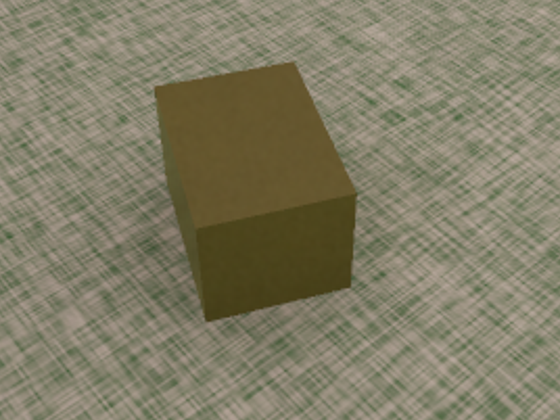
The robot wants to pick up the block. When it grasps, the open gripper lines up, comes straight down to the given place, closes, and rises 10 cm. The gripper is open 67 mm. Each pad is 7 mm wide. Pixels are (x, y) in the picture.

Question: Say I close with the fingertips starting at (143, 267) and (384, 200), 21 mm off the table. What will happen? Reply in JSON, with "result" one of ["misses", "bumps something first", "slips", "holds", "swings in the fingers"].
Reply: {"result": "holds"}
